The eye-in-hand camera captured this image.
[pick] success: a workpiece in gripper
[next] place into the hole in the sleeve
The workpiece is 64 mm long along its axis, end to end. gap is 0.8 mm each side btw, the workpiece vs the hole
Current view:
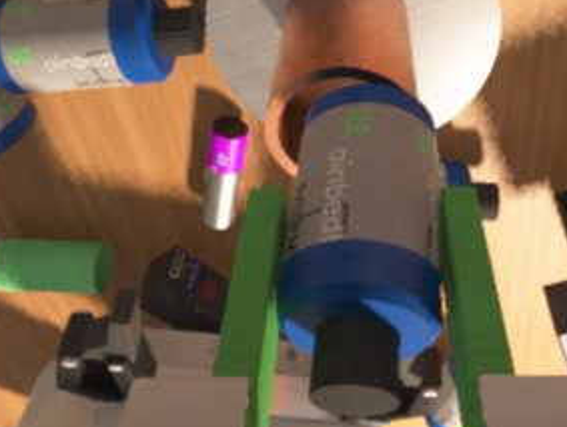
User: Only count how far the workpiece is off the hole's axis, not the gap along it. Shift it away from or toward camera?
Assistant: Away
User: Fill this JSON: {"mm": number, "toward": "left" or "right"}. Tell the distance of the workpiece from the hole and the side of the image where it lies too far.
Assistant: {"mm": 6.5, "toward": "right"}
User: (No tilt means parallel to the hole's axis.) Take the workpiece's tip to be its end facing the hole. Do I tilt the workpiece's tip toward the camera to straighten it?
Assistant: No.
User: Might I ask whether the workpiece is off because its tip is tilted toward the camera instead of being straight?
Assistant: Yes
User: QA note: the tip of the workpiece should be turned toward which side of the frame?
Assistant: Left
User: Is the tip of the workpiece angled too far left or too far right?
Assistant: Too far right
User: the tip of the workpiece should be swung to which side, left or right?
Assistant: left
